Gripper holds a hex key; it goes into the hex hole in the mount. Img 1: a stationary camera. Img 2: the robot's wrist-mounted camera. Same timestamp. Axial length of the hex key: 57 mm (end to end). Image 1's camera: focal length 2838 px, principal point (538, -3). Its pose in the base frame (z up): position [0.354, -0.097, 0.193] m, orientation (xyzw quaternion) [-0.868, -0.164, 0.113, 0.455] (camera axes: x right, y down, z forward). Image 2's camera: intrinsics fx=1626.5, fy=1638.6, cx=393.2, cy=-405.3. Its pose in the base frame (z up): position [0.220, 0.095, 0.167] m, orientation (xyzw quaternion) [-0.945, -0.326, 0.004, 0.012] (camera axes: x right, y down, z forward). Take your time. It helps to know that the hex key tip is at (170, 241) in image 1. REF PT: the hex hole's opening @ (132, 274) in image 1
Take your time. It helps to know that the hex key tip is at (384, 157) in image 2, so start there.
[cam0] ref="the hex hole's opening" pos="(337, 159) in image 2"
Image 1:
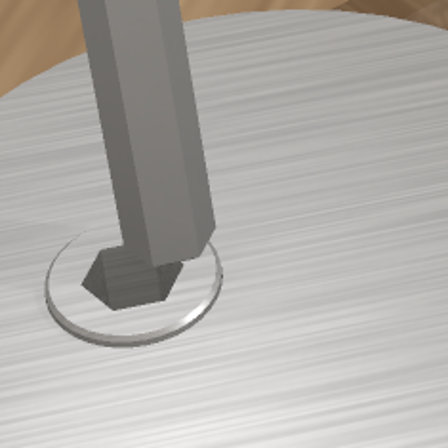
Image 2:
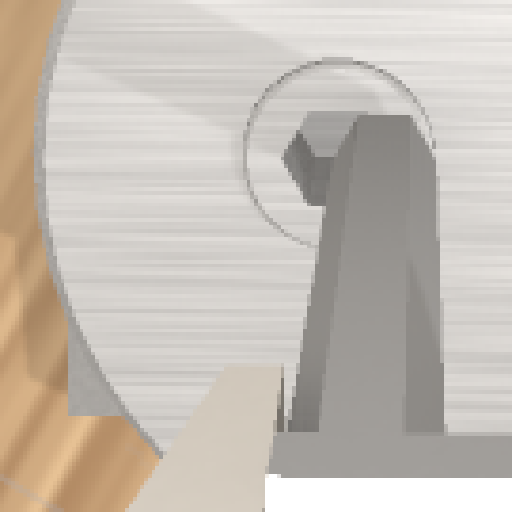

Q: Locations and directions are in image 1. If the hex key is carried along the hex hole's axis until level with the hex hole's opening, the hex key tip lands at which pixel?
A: (173, 258)
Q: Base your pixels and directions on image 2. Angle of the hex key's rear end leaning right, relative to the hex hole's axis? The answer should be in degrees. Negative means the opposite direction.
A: -1
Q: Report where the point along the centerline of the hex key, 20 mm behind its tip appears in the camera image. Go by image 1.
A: (137, 52)
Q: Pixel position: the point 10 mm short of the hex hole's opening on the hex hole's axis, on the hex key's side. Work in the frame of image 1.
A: (119, 189)
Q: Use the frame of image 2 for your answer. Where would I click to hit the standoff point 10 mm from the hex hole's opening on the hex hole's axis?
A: (333, 216)
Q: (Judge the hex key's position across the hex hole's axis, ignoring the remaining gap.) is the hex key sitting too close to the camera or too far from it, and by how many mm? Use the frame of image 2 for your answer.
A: too close to the camera, 1.1 mm
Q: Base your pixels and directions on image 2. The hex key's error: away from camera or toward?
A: Toward the camera.
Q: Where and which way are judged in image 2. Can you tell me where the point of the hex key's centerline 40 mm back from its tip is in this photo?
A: (368, 400)
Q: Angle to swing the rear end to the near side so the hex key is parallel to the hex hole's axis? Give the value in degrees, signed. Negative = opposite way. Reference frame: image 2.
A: -5
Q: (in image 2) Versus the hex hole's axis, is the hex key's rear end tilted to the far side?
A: No
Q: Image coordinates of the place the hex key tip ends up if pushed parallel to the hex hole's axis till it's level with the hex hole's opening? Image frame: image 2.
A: (384, 147)
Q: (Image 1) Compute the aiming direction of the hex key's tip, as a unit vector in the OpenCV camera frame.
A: [0.06, 0.82, 0.57]
